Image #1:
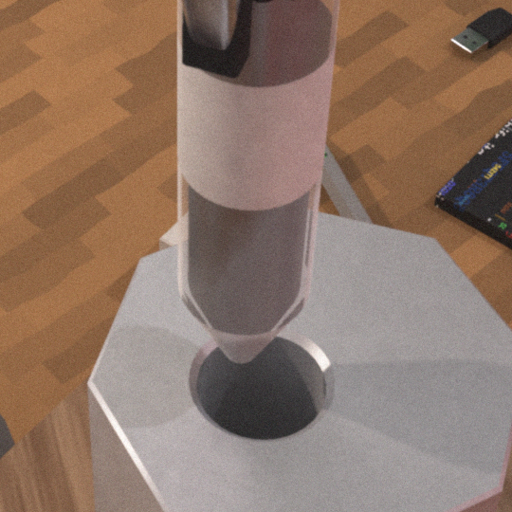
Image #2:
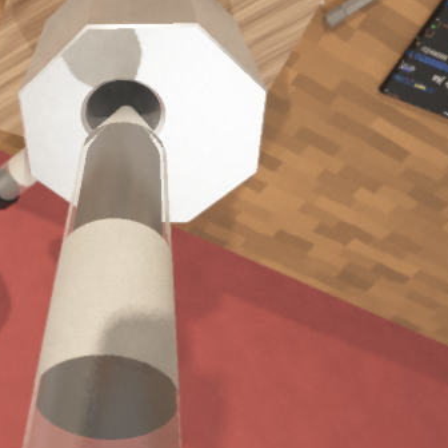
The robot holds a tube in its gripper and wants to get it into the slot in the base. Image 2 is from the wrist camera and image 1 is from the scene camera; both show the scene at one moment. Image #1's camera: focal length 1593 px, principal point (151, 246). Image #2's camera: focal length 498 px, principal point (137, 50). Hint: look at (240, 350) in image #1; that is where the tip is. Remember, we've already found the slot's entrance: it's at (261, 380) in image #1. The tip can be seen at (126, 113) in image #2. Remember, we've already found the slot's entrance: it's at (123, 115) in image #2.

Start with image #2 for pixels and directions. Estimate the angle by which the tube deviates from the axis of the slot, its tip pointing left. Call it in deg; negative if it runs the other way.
-2

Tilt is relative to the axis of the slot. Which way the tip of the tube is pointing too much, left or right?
It points too much to the right.

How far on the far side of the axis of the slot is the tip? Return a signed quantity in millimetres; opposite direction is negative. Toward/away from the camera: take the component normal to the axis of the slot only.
-6

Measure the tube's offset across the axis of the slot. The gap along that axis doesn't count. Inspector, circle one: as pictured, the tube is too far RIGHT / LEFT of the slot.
Right

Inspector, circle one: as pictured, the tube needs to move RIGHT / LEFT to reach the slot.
Left
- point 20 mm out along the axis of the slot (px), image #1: (266, 326)
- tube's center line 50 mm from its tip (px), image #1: (247, 205)
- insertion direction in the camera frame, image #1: [0.01, 0.65, 0.76]
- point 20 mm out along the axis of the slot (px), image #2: (122, 147)
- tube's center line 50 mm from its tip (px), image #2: (119, 215)
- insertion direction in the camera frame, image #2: [-0.01, -0.45, 0.89]
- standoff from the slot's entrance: 7 mm
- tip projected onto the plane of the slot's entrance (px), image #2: (126, 103)
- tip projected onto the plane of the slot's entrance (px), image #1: (239, 369)
